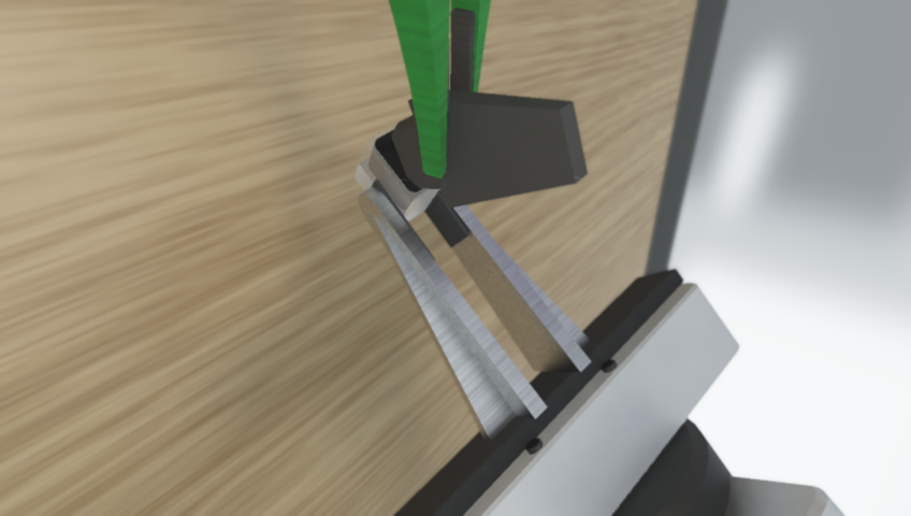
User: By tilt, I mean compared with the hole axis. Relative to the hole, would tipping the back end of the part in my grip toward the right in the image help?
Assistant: No
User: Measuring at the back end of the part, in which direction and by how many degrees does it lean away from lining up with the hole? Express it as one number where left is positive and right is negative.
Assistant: -31°
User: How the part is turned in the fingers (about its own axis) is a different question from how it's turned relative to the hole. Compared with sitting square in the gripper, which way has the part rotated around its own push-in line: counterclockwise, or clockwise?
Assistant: It has rotated clockwise, by 12 degrees.
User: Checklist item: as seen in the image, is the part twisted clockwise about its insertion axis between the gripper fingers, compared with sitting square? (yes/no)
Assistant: Yes
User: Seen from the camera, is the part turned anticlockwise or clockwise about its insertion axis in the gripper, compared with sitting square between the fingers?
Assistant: Clockwise
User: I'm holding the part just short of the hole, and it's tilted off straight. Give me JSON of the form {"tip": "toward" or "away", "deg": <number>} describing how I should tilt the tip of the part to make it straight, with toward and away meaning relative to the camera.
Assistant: {"tip": "toward", "deg": 12}
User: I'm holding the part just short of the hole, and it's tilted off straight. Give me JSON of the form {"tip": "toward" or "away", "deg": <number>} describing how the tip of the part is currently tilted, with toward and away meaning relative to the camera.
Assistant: {"tip": "away", "deg": 12}
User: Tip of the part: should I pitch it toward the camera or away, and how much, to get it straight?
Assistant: Toward, 12°
